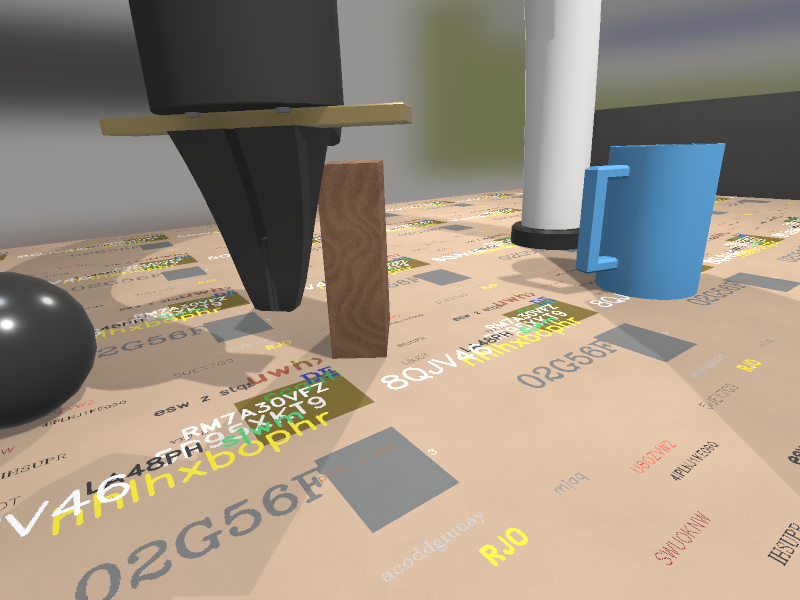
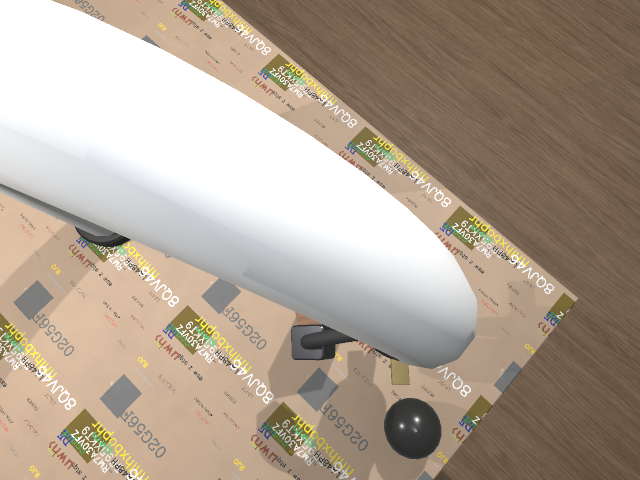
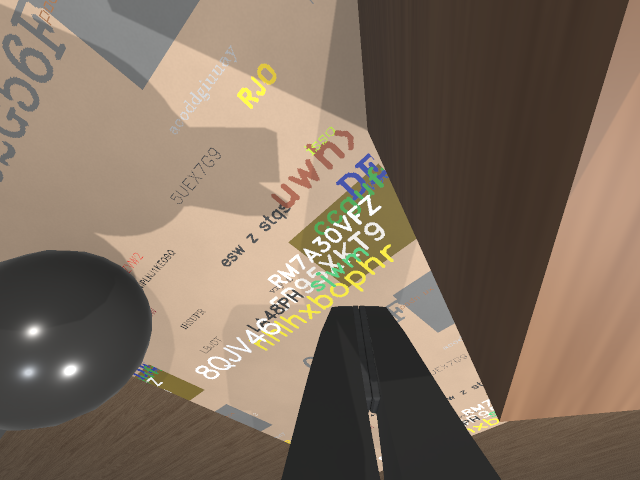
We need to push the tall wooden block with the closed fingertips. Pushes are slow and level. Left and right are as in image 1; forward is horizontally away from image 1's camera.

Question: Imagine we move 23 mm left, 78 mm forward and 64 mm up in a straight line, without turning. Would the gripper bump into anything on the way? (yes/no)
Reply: no
